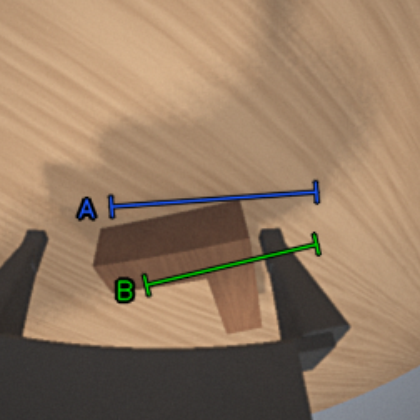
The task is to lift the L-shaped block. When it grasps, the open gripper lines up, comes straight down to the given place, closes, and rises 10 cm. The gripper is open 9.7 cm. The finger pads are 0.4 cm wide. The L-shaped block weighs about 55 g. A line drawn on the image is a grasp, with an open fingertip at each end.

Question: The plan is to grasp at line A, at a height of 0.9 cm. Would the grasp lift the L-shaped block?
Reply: No.
